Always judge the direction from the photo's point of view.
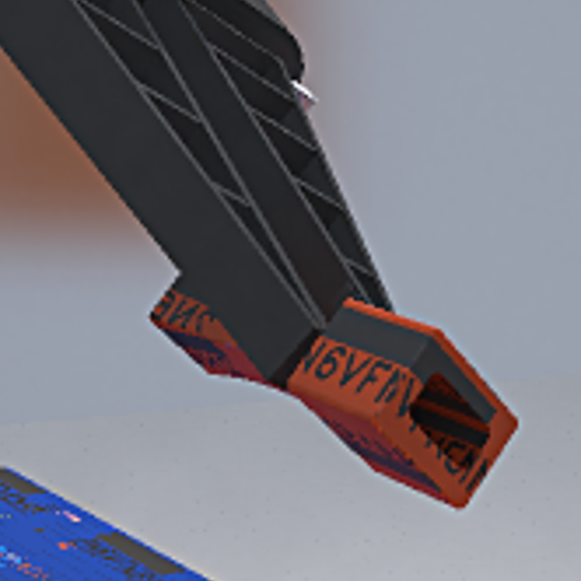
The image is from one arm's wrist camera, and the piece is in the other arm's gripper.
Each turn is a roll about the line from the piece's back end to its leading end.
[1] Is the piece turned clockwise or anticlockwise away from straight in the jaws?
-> clockwise
